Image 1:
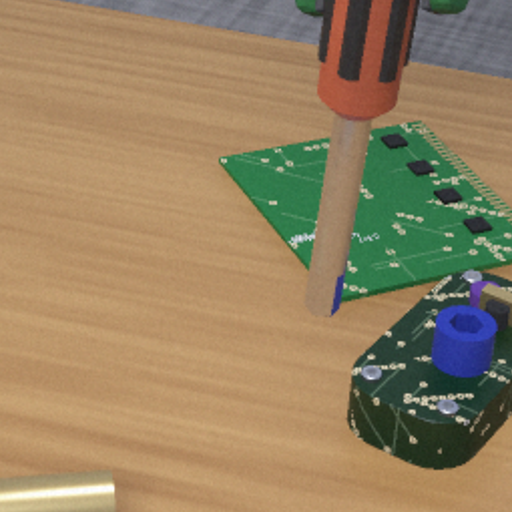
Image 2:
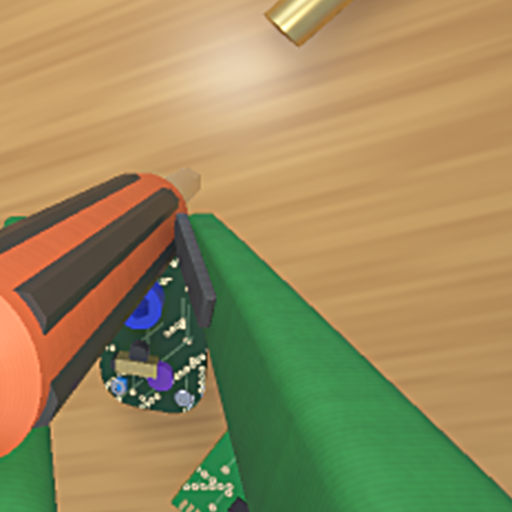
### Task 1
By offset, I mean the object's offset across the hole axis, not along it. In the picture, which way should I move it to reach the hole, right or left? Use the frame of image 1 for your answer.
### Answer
right
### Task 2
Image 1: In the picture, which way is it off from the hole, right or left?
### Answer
left
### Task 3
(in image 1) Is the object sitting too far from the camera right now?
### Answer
No
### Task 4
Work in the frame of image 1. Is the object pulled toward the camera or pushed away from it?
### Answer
pulled
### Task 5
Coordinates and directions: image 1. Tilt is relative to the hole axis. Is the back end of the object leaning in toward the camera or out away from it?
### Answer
toward
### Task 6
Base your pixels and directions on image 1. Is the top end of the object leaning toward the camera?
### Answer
Yes
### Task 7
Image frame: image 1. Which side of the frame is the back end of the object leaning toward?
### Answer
Right
